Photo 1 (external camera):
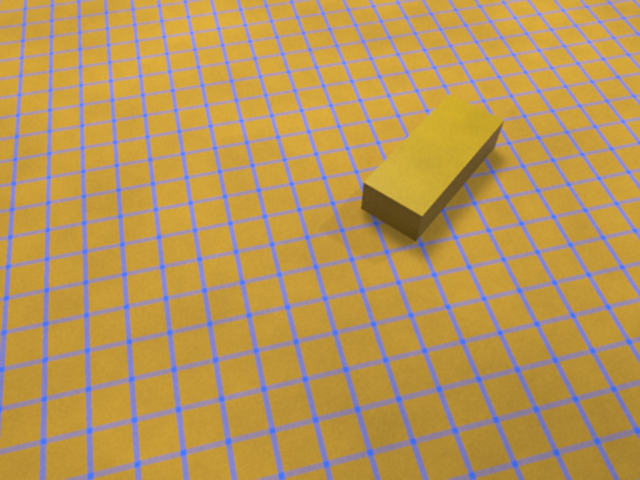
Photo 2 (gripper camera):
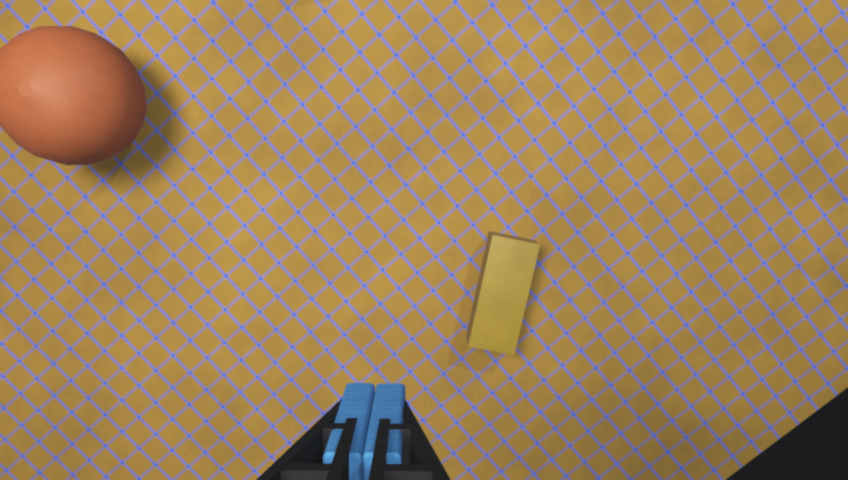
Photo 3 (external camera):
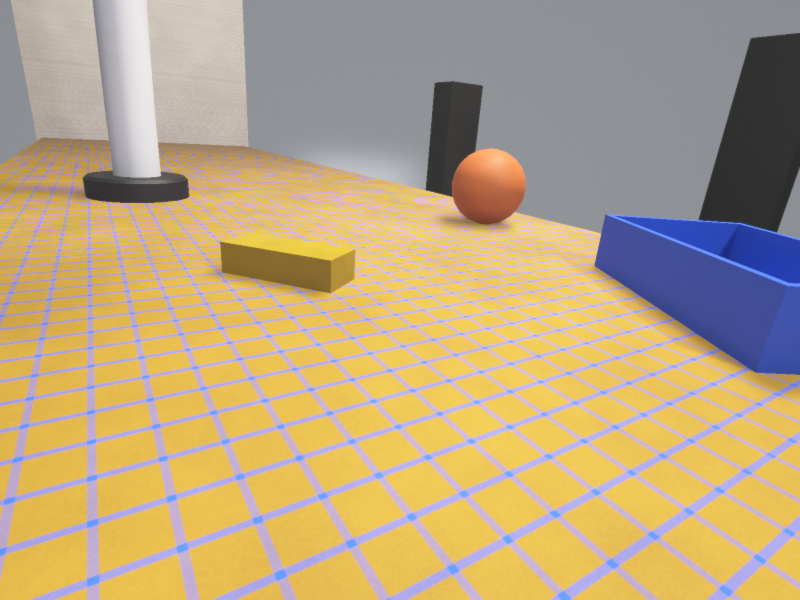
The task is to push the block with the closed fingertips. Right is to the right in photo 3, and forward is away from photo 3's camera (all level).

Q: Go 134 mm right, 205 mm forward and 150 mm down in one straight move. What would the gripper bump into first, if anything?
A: Nothing
